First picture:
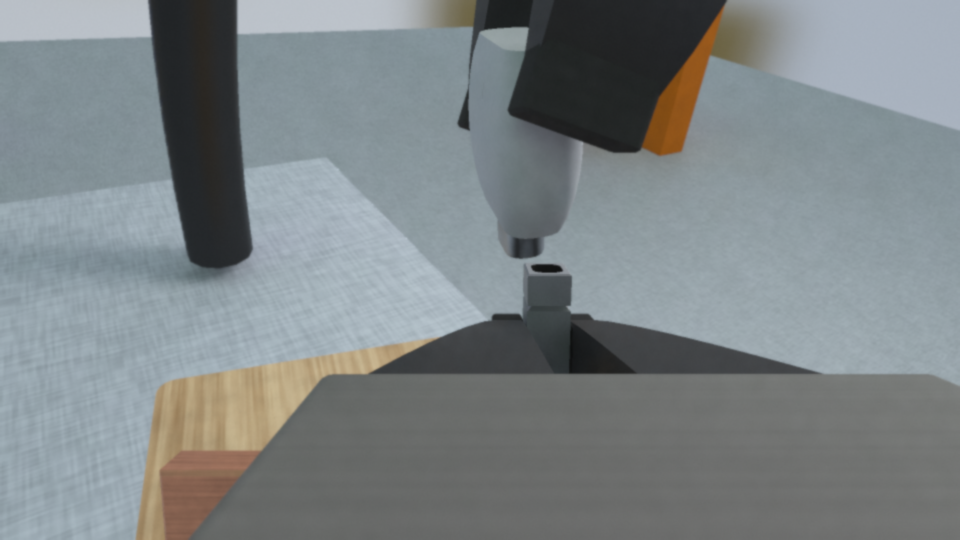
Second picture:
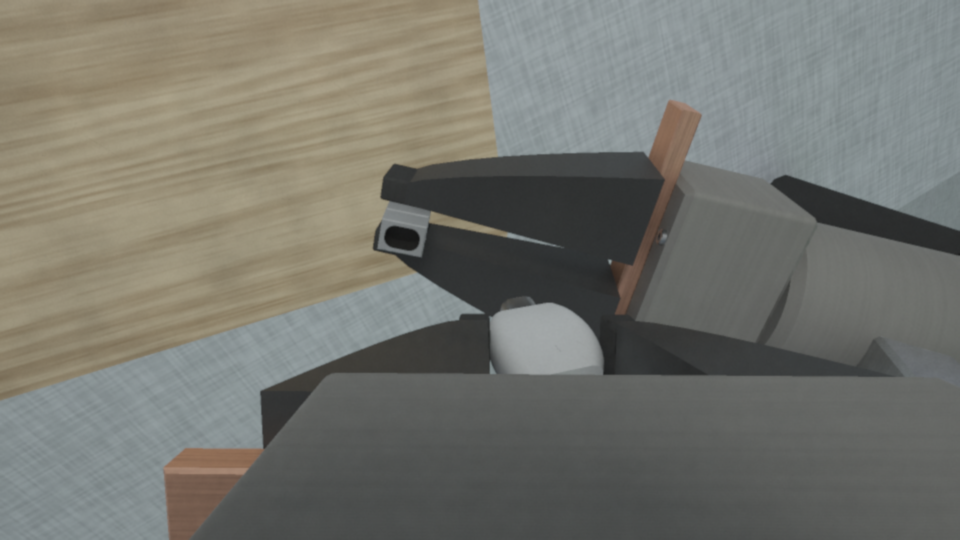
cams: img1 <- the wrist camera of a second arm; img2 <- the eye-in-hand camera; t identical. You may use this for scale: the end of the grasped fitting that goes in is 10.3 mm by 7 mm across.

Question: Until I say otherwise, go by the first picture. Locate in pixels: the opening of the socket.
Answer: (546, 268)
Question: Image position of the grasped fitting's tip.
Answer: (520, 244)
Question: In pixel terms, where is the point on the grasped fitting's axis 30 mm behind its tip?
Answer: (520, 69)
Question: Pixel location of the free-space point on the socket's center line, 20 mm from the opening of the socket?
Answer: (548, 185)
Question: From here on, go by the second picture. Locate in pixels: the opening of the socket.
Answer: (402, 238)
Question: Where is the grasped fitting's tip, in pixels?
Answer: (516, 306)
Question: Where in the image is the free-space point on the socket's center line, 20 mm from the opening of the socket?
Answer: (393, 267)
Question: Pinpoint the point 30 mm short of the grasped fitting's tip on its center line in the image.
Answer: (558, 373)
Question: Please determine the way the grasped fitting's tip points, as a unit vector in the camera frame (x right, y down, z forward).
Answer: [-0.30, -0.51, 0.80]
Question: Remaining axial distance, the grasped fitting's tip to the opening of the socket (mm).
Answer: 12 mm
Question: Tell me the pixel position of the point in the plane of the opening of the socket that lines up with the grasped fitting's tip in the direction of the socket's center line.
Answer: (514, 287)
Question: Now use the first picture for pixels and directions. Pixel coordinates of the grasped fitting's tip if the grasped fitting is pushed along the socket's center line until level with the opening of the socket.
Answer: (519, 310)
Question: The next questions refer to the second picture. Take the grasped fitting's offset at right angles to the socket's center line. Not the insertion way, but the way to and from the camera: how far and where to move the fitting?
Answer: 14 mm closer to the camera
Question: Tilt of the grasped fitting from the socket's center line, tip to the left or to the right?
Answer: Left
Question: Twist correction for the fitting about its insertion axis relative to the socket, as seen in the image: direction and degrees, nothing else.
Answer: clockwise 12.2°
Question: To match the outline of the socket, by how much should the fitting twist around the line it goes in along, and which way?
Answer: Clockwise, 12.2°.
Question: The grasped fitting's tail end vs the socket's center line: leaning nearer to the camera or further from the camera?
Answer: Further
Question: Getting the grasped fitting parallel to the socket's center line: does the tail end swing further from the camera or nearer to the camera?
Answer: Nearer
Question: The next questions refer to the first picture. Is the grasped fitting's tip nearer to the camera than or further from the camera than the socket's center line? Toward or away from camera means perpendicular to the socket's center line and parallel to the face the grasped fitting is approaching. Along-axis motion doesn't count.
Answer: Nearer
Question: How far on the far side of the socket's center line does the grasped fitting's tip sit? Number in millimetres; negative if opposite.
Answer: -38
